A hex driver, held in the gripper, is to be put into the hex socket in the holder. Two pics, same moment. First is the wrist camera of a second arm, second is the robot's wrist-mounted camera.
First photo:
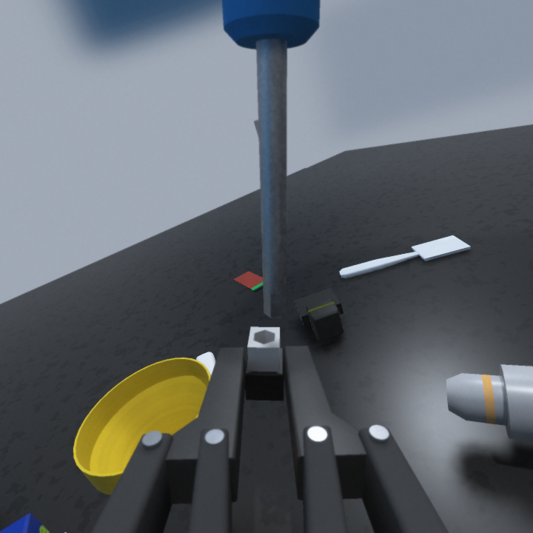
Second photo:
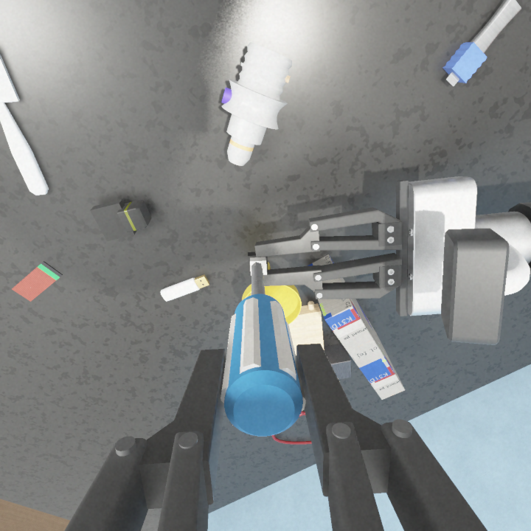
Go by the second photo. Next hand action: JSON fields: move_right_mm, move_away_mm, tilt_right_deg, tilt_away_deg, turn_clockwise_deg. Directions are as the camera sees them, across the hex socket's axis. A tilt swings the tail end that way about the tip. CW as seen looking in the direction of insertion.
{"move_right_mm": 1.1, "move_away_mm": 4.1, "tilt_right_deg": 1, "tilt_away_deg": 0, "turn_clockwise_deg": -20}
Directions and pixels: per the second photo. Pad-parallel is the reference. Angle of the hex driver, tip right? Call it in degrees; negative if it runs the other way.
0
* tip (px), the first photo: x=275, y=313
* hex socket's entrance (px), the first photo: x=264, y=336
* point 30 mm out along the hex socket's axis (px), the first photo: x=262, y=262
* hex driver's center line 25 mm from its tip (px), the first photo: x=274, y=248
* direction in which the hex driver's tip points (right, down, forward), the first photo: [0.02, 0.92, 0.39]
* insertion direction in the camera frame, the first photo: [0.02, 0.91, 0.41]
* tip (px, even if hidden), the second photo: x=256, y=266
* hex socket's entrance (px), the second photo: x=258, y=268
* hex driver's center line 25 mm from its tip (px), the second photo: x=257, y=277
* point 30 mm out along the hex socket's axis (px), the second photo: x=260, y=281
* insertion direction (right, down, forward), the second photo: [-0.05, -0.29, 0.96]
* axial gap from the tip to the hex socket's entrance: 9.3 mm
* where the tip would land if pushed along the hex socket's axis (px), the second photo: x=256, y=263
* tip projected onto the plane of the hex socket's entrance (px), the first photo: x=275, y=334
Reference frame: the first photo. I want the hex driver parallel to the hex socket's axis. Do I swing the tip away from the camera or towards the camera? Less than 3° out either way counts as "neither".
neither
